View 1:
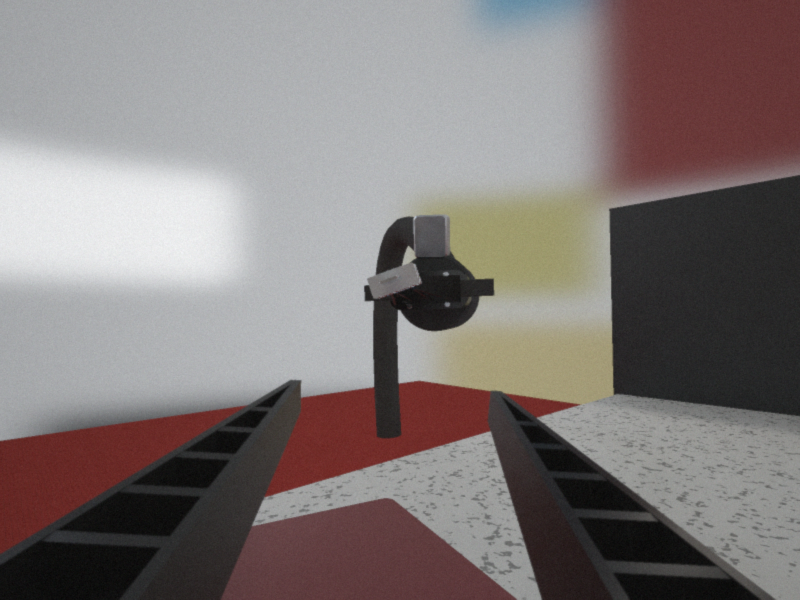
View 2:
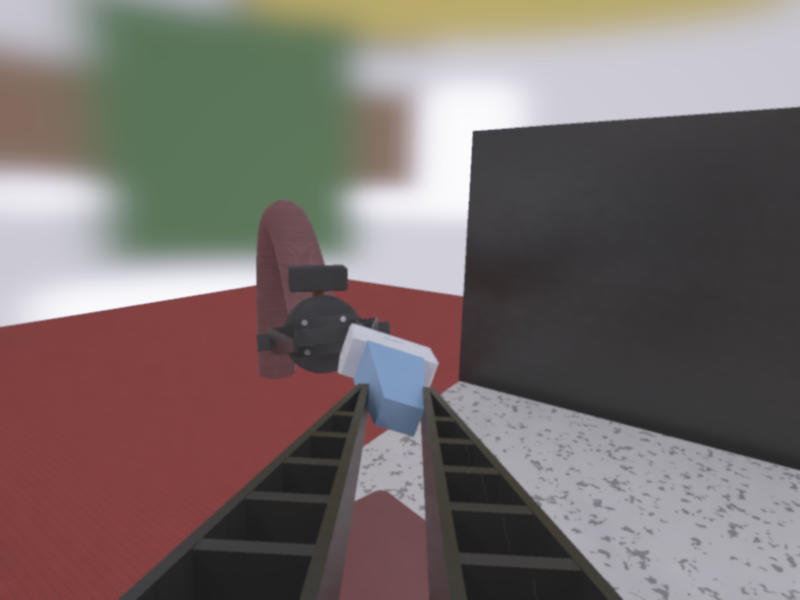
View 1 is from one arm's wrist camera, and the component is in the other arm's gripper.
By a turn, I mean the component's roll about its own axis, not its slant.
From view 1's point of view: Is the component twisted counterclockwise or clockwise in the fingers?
Counterclockwise
